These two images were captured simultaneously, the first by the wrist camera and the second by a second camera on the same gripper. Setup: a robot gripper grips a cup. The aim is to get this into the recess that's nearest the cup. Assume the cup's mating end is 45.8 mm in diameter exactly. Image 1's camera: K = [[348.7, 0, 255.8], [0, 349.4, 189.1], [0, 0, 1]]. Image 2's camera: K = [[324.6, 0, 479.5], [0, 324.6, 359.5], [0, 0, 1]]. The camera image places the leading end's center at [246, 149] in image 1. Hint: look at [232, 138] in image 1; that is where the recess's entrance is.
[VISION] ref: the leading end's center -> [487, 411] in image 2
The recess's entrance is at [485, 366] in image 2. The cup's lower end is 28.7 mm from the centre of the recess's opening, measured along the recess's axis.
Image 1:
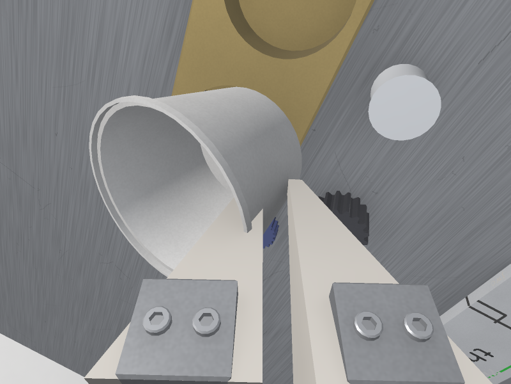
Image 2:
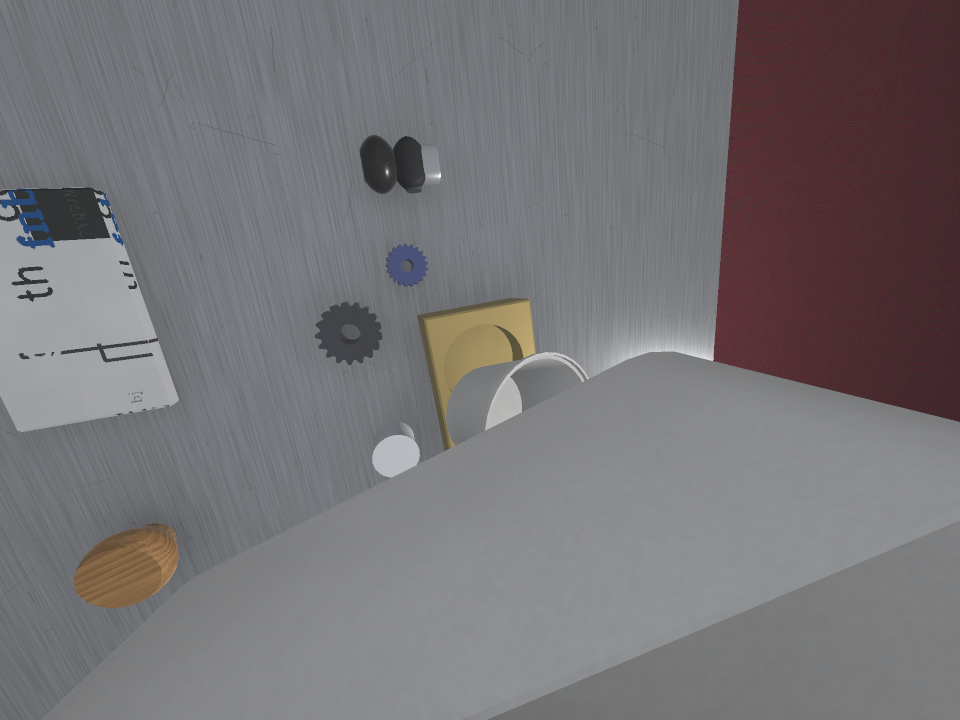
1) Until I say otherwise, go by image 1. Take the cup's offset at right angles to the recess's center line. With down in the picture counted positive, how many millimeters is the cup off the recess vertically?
-10 mm

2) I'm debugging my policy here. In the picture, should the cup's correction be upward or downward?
Downward

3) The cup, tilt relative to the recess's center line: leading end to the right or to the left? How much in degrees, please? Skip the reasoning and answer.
right, 18°

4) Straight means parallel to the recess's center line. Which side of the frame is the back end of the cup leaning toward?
Left

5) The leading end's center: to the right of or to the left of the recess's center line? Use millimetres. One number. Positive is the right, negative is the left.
15
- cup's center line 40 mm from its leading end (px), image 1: [166, 200]
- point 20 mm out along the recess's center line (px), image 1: [216, 158]
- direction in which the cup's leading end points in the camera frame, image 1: [0.55, -0.44, 0.71]
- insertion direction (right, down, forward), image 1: [0.27, -0.52, 0.81]
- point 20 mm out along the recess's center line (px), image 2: [497, 374]
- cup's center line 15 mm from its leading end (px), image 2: [505, 417]
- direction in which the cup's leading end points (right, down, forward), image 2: [-0.54, -0.03, 0.84]
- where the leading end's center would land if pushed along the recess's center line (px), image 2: [471, 394]
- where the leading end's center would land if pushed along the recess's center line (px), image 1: [265, 122]

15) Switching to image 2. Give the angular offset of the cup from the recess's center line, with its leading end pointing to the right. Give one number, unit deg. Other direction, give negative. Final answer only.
-16

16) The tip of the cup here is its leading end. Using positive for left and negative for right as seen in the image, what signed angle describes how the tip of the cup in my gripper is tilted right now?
16°
